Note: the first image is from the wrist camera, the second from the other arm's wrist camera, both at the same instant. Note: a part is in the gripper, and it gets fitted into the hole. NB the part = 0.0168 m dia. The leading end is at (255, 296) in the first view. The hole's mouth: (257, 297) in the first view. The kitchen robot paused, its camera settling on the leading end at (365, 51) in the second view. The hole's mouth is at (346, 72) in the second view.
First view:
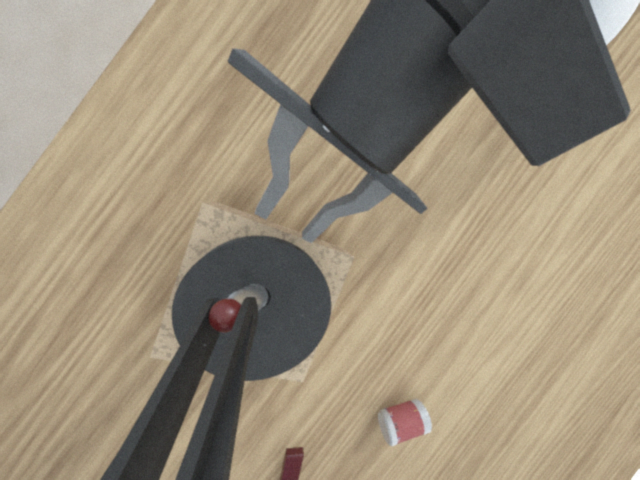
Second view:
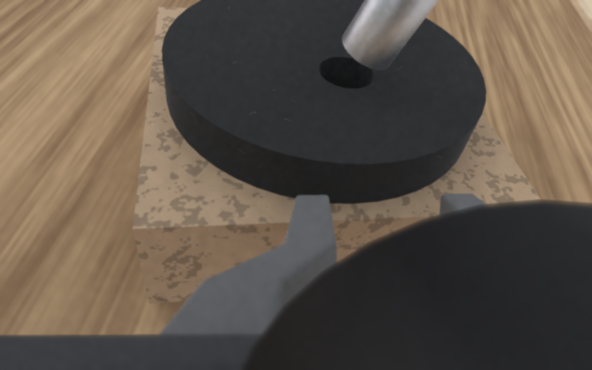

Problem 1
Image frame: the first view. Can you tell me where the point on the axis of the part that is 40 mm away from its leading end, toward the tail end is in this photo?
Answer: (228, 314)
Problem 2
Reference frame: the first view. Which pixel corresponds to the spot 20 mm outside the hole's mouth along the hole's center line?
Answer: (255, 311)
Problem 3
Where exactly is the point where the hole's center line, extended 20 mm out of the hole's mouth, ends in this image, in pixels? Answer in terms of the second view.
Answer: (359, 13)
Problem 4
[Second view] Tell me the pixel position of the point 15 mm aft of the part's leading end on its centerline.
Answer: (393, 10)
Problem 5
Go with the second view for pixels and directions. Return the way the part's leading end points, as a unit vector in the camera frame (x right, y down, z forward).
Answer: [-0.42, 0.56, 0.71]
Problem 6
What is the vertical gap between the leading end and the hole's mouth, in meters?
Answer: 0.0107 m
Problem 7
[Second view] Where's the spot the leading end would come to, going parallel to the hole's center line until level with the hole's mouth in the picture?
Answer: (357, 81)
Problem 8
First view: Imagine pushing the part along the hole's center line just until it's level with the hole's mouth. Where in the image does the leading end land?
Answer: (256, 290)
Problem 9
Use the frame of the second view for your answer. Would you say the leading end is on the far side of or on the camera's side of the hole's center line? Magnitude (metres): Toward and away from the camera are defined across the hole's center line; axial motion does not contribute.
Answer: camera's side, 0.0039 m
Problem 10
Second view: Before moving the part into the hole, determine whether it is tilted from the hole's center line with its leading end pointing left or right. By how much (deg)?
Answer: left, 19°
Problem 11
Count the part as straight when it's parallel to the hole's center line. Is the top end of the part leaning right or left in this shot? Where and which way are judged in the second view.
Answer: Right.
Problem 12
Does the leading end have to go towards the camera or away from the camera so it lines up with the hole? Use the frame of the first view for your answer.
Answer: away
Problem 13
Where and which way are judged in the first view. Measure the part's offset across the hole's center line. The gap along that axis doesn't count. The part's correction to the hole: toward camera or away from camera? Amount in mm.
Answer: Away from camera, 5.6 mm.
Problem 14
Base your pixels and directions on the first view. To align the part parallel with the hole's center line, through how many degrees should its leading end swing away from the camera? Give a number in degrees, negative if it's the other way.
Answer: -11
